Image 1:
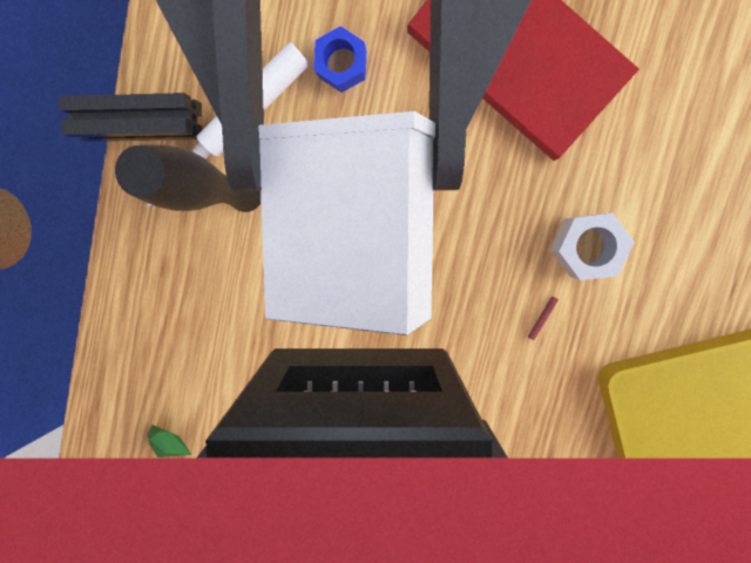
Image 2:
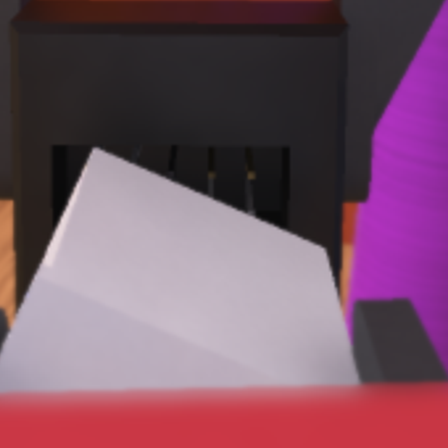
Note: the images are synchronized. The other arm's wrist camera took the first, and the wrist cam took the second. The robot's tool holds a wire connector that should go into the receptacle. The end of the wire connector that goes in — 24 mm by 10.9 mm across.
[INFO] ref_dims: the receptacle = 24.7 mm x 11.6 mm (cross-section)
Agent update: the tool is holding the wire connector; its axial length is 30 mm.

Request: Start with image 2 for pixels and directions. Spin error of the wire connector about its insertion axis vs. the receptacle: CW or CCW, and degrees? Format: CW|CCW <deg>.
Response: CW 24
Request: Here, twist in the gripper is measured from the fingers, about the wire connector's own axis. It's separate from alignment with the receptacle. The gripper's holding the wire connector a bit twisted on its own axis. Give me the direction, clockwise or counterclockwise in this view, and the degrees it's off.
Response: Clockwise, 26°
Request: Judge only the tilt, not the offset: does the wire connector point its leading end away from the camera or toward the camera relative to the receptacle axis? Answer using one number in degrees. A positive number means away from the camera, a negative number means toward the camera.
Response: 0
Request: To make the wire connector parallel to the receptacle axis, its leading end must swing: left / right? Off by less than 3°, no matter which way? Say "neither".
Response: neither
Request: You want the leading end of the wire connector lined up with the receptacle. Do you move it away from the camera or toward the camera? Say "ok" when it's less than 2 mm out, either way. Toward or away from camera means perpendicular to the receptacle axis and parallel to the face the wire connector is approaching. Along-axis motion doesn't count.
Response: ok
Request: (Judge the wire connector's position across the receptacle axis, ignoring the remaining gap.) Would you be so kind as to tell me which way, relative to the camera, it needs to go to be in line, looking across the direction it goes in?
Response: Toward the camera
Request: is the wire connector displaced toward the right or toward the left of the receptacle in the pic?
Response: toward the right
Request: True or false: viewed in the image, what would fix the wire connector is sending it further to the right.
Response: False
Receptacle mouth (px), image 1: (360, 377)
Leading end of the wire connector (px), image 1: (348, 319)
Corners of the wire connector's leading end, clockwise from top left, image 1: (265, 320), (303, 307), (430, 319), (407, 336)
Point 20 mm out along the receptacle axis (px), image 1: (359, 252)
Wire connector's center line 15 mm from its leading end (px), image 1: (347, 225)
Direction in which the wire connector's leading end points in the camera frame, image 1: [0.00, 0.99, 0.15]
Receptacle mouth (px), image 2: (170, 199)
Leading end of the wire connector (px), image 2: (186, 246)
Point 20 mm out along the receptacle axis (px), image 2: (161, 282)
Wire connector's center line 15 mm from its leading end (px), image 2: (182, 320)
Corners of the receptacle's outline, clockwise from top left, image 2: (51, 144), (290, 146), (288, 253), (52, 251)
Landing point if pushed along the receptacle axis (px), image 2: (188, 211)
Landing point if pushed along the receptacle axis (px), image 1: (348, 374)
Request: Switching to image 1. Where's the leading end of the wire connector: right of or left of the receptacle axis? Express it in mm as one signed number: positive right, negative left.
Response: -2
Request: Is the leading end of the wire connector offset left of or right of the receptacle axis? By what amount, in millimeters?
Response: 2 mm left
